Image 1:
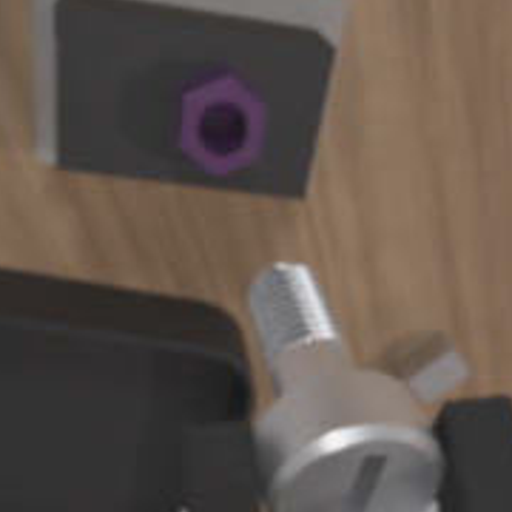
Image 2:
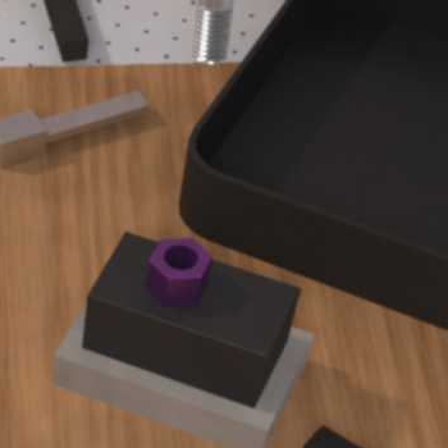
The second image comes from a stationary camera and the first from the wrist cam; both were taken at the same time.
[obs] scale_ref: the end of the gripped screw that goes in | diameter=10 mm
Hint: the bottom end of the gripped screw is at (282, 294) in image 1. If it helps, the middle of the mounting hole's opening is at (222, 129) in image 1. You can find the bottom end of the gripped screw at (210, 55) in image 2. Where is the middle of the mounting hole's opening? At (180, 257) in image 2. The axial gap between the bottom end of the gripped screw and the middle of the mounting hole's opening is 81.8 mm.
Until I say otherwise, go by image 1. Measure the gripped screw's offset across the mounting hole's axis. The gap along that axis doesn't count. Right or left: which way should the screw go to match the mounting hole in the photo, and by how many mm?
Left, 1.2 mm
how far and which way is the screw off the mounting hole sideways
1.2 mm right
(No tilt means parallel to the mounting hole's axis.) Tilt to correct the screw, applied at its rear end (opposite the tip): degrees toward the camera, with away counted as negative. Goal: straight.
7.8°
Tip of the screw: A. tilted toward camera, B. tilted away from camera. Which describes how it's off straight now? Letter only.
A
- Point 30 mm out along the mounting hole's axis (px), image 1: (236, 173)
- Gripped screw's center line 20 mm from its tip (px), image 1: (316, 387)
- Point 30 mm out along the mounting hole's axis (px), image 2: (192, 189)
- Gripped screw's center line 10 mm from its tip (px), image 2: (213, 24)
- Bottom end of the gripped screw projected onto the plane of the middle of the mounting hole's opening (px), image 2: (177, 256)
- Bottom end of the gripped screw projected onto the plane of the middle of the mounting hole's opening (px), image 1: (228, 129)
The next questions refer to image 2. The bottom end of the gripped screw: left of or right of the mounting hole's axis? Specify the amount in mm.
1.2 mm left
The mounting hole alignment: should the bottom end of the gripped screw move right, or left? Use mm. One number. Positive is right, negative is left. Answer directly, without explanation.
+1.2
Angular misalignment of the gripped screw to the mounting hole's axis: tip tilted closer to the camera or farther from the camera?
Closer
